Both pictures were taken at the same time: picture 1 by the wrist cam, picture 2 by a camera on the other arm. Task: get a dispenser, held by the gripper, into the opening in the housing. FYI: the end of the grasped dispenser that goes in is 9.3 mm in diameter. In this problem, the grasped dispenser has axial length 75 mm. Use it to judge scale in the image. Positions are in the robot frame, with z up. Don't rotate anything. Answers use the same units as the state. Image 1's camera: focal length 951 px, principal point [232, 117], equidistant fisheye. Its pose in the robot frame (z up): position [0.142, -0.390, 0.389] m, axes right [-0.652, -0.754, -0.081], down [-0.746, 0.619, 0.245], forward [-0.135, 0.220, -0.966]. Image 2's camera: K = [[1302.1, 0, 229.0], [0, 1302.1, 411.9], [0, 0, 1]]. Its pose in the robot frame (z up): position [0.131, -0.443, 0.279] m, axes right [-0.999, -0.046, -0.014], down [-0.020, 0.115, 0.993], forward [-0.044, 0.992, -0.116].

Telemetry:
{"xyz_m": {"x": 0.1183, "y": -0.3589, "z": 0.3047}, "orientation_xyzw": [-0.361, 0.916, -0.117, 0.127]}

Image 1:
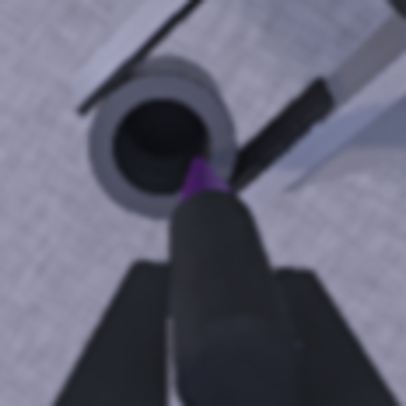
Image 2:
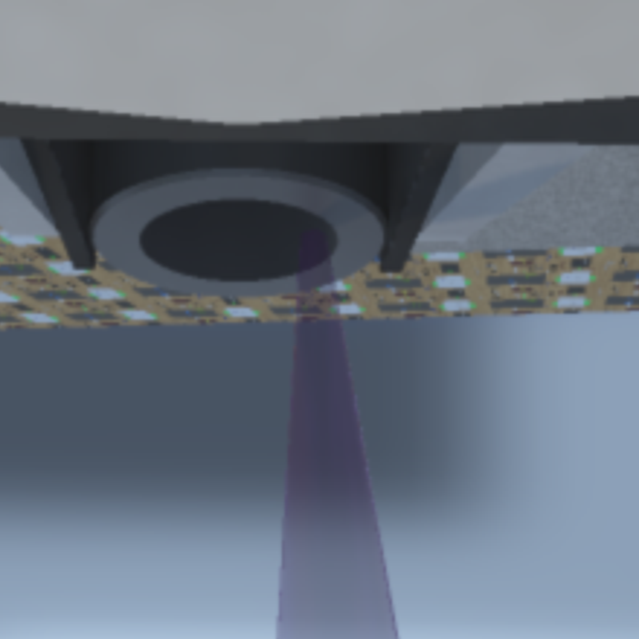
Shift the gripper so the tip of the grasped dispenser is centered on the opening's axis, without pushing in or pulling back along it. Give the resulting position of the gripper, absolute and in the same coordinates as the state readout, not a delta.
{"x": 0.1236, "y": -0.3562, "z": 0.3052}

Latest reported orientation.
[-0.361, 0.916, -0.117, 0.127]

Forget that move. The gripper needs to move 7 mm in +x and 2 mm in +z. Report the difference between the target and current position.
{"x": 0.0070, "y": 0.0000, "z": 0.0020}
